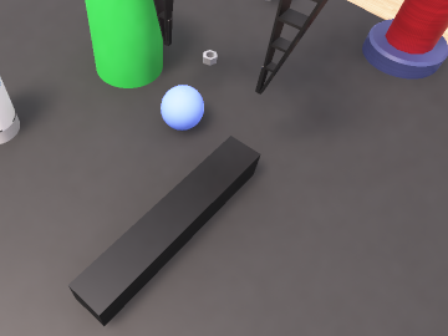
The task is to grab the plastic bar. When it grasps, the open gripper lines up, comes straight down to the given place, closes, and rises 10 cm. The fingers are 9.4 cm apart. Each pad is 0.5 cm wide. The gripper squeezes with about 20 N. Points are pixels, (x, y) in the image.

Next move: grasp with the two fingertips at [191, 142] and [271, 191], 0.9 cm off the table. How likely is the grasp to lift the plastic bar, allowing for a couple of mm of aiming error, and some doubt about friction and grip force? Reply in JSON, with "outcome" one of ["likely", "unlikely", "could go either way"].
{"outcome": "likely"}
